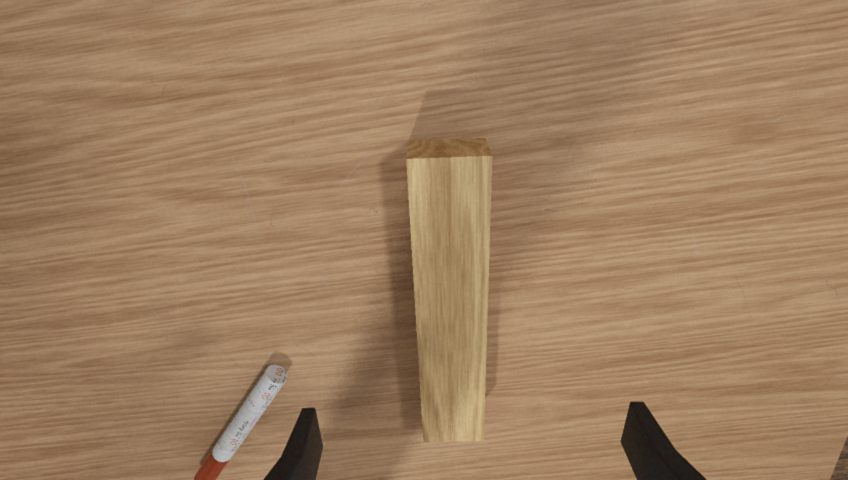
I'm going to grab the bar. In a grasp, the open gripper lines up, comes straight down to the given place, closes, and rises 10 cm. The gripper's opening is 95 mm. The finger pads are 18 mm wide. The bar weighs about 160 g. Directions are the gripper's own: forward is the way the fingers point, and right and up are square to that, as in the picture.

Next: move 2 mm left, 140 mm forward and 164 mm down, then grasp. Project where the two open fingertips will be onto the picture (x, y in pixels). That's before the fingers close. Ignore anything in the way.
[386, 424] and [514, 421]

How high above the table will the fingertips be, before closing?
12 mm

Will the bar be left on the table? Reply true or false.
false

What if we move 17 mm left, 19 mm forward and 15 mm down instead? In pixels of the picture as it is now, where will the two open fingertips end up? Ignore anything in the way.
[288, 412] and [549, 407]

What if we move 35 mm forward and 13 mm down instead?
[342, 377] and [585, 372]
